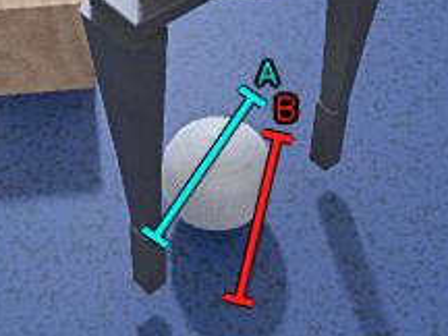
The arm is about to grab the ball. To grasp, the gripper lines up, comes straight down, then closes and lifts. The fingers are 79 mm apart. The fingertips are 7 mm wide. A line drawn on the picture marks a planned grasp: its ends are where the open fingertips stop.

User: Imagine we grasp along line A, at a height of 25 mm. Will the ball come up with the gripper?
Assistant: Yes.
